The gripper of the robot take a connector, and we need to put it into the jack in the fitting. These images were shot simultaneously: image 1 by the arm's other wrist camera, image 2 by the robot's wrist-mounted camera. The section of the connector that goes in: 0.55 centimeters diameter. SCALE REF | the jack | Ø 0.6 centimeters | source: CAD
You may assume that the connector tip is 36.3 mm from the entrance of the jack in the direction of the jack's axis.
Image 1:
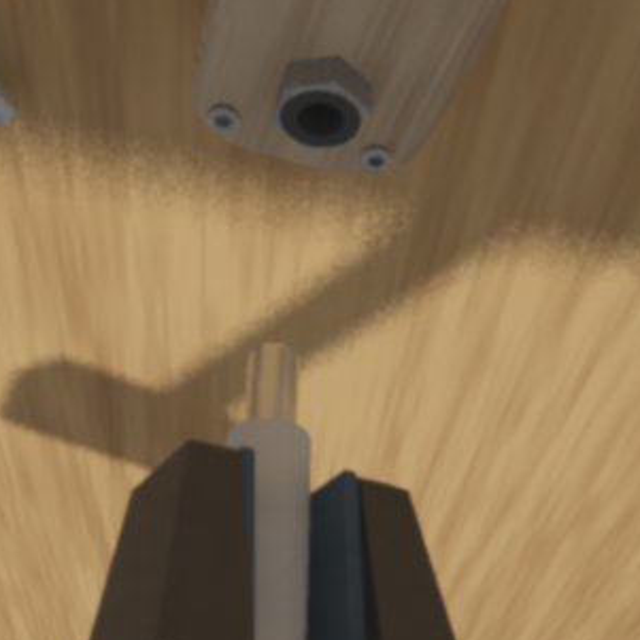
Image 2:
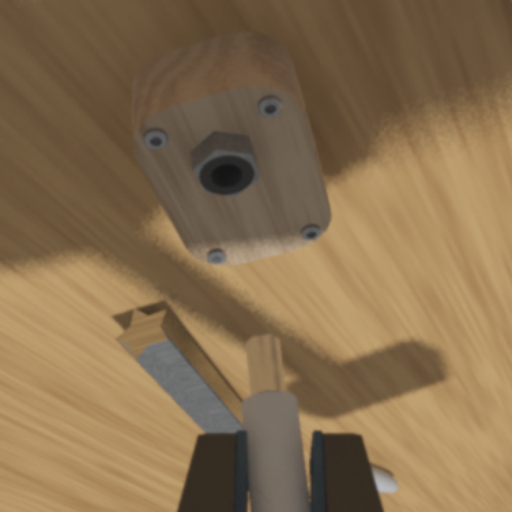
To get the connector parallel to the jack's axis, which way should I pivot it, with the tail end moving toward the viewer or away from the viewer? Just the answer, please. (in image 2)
toward
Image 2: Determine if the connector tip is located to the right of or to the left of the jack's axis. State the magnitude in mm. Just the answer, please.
2 mm right
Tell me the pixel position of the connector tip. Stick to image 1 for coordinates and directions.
(274, 353)
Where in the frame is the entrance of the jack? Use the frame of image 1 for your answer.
(320, 119)
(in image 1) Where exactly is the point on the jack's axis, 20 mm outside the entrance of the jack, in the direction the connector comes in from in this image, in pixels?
(306, 242)
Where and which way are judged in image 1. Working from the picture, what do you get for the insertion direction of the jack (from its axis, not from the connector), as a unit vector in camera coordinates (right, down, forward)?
[0.11, -0.80, 0.59]
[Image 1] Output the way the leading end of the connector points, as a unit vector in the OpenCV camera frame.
[0.06, -0.77, 0.64]
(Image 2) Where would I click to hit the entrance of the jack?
(226, 175)
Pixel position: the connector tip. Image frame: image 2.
(262, 338)
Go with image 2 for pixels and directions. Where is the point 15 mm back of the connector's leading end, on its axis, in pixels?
(271, 427)
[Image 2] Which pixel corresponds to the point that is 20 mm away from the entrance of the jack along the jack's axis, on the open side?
(237, 260)
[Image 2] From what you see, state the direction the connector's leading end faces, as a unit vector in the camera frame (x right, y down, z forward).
[-0.10, -0.87, 0.49]
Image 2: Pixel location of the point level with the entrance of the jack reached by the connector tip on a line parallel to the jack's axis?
(238, 174)
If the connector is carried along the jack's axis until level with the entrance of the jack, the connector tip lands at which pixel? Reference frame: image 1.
(304, 113)
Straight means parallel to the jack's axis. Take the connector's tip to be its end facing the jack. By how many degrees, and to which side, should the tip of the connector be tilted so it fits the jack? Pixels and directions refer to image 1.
3° to the right
